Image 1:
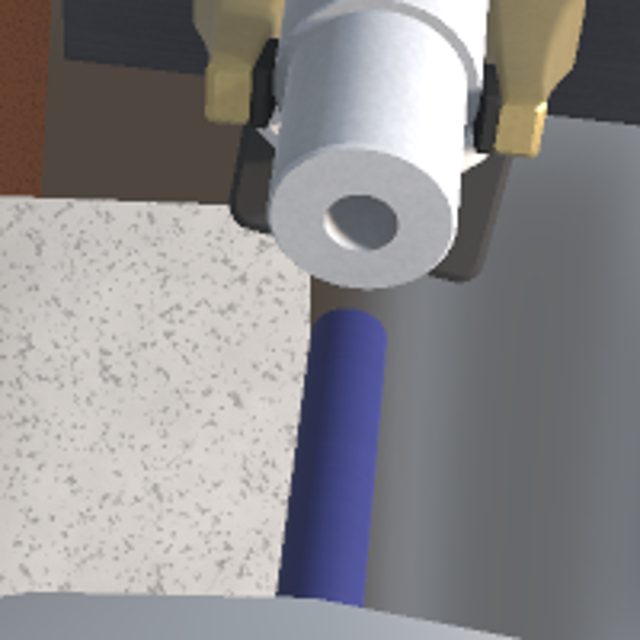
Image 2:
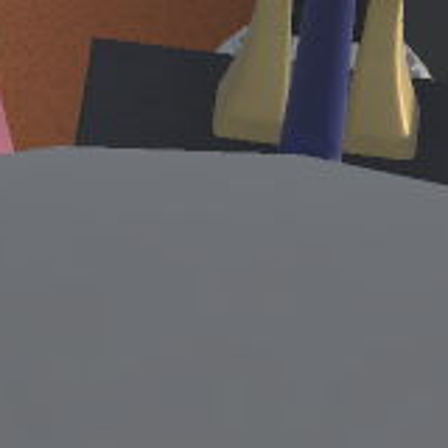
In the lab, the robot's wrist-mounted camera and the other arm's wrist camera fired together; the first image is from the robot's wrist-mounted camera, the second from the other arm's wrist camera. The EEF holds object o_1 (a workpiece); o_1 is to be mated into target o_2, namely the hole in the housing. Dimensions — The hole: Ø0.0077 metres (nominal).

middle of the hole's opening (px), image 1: [361, 223]
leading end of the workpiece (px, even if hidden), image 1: [349, 331]
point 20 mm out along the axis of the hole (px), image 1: [343, 380]
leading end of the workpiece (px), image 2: [307, 167]
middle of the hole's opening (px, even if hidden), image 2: [297, 242]
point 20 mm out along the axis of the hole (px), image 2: [312, 125]
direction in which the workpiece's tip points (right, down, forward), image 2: [-0.09, 0.57, -0.81]
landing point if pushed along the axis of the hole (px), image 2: [294, 270]
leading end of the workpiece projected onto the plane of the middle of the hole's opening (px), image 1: [365, 196]
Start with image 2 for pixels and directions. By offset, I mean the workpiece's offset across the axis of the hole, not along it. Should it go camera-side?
Yes.
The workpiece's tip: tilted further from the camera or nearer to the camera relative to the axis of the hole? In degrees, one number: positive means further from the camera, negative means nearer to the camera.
-7
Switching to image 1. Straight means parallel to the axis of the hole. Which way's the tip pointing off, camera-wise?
Away from the camera.
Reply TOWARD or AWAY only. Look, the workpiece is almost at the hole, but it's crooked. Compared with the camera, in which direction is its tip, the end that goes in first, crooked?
AWAY
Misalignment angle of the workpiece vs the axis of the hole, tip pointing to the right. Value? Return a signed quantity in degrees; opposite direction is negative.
0
